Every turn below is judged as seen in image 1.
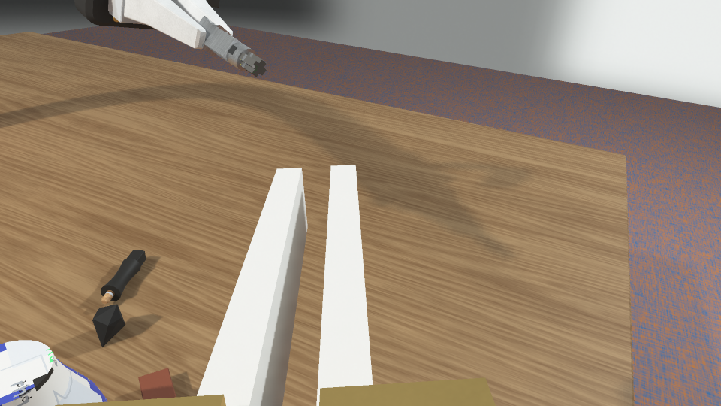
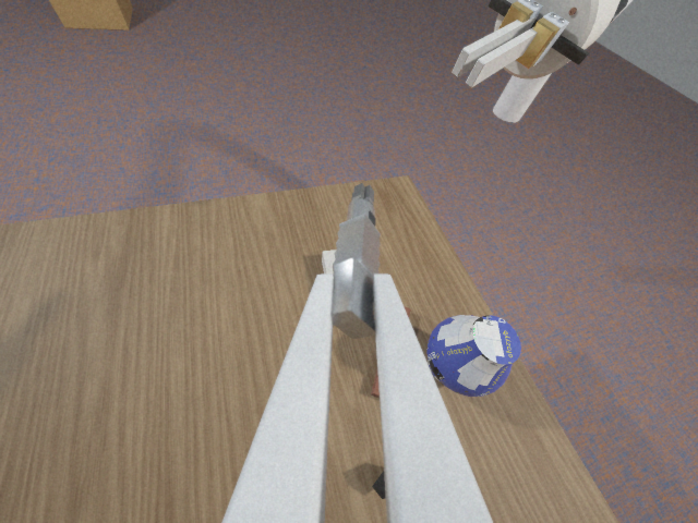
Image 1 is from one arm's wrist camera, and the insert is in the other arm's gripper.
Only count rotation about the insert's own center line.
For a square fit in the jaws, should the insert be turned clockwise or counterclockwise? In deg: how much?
counterclockwise, 32°
